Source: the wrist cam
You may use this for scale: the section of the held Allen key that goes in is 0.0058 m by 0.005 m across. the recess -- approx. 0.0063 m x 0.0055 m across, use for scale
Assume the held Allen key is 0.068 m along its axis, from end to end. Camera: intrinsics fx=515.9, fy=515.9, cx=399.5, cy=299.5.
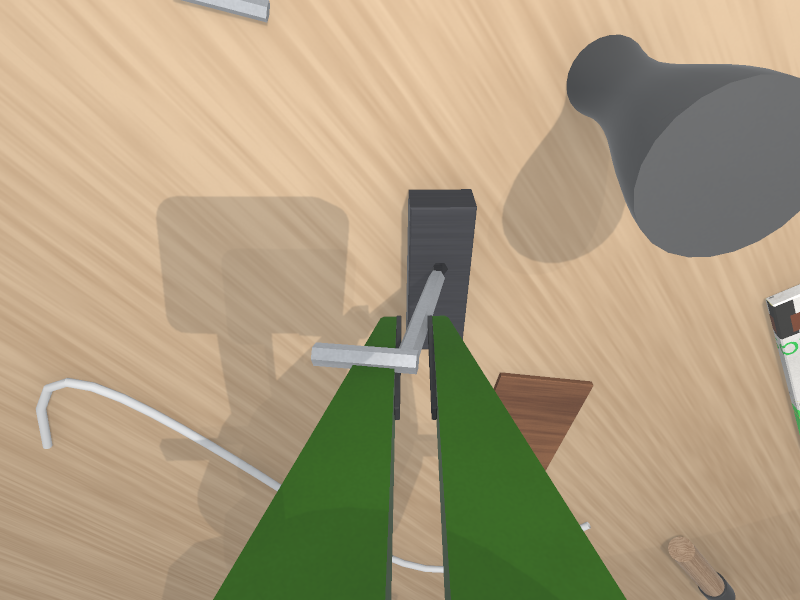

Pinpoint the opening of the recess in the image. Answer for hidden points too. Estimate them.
(439, 269)
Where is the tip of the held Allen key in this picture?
(436, 277)
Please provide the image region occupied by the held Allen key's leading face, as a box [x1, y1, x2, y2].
[429, 270, 444, 284]
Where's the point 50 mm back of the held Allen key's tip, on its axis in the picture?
(415, 335)
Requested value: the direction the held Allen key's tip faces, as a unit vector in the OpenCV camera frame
[0.18, -0.35, 0.92]
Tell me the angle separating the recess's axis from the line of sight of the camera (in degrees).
35 degrees
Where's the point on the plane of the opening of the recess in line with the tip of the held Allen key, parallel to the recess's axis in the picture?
(435, 270)
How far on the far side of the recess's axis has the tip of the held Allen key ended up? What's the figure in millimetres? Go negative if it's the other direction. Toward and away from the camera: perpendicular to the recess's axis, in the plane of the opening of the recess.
0.3
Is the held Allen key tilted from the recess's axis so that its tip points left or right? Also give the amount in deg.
Right, 9 degrees
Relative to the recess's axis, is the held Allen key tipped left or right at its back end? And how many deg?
Left, 9 degrees
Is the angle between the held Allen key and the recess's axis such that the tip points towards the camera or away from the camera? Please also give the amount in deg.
Away, 18 degrees
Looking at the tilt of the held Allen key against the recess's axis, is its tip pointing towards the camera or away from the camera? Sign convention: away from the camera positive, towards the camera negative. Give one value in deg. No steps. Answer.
18
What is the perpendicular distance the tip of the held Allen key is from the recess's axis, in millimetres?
1.4 mm
